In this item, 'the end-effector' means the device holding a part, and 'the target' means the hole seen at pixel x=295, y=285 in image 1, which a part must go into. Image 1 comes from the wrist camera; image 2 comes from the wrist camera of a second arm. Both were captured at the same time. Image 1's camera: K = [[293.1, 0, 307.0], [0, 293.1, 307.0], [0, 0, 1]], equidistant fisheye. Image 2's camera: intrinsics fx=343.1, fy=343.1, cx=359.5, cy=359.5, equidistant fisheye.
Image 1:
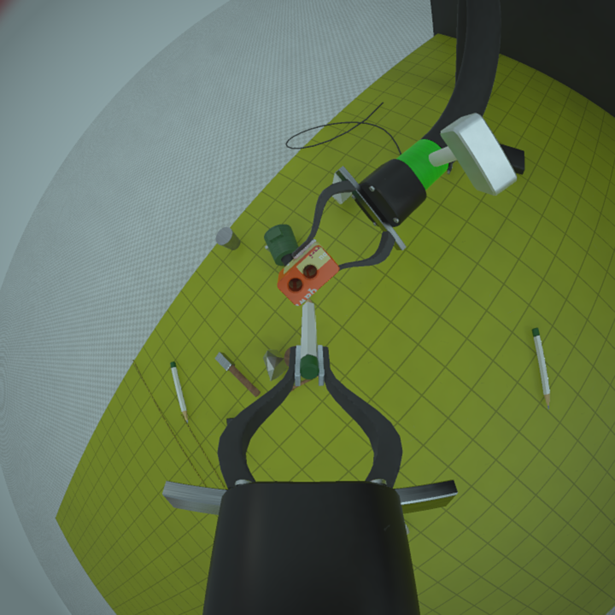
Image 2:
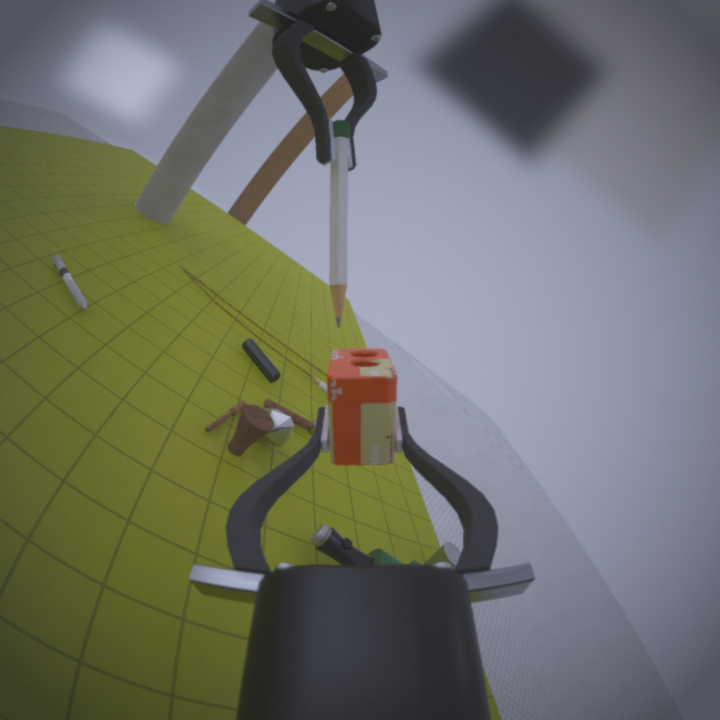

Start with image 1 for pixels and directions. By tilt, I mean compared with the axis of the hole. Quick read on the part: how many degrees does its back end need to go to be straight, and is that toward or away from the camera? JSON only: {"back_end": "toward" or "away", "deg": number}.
{"back_end": "toward", "deg": 2}

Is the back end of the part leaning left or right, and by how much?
Left, 4°

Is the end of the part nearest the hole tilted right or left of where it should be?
right

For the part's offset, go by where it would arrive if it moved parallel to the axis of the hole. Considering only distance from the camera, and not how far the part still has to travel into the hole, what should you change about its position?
Move it closer to the camera

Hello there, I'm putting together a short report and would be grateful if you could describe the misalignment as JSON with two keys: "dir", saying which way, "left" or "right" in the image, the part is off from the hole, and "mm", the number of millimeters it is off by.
{"dir": "right", "mm": 8.6}
